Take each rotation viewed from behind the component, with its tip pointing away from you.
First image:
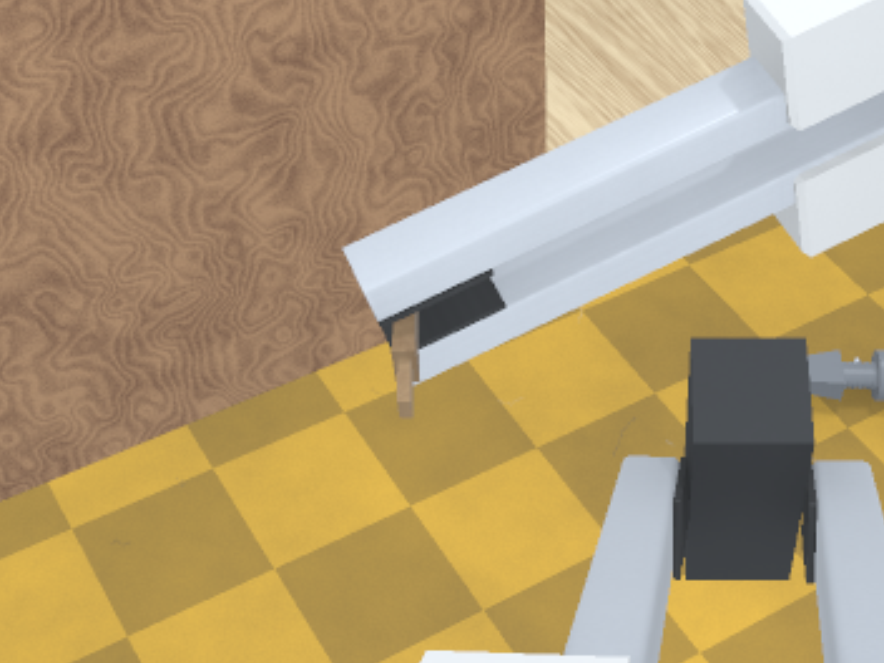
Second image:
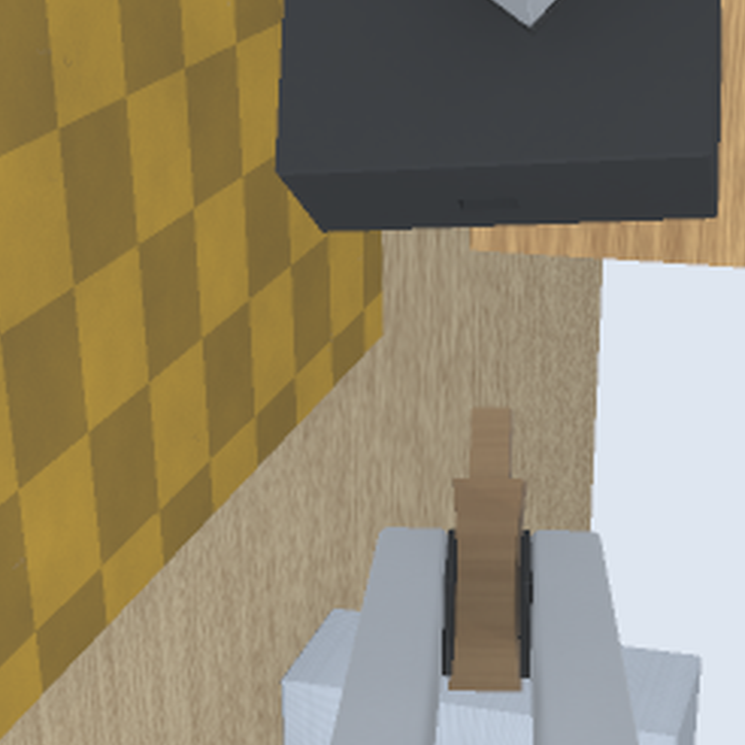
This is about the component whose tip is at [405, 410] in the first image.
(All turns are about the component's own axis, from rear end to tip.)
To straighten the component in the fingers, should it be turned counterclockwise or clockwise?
Clockwise
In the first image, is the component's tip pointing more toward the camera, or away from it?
Toward
